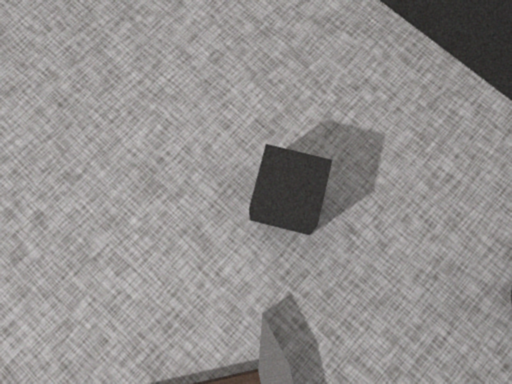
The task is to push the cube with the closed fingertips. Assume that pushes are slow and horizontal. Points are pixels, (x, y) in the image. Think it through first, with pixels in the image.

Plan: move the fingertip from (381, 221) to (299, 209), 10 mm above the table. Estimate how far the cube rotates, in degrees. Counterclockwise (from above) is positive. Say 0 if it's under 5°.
Center of mass: (288, 191)
Looking along the push, its line passes 9 mm left of the center of mass.
Pushing on the left turns it clockwise.
Answer: -22
